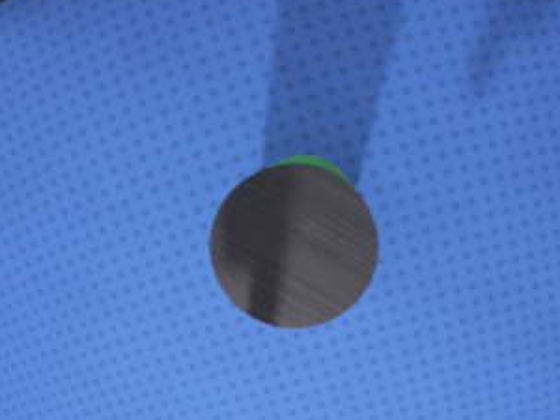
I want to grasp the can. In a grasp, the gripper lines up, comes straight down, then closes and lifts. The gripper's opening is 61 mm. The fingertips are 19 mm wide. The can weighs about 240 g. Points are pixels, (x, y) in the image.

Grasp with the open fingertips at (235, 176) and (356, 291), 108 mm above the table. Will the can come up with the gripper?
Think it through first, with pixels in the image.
Way in: clear.
The fingers overlap it by 26 mm from their tips.
Width at the pads: 52 mm
Once gripped, the pads press on it head-on.
Weight: about 240 g
Center of mass: (301, 217), 0 mm horizontally from the middle of where it's gripped
The pads can hold that.
Answer: Yes.
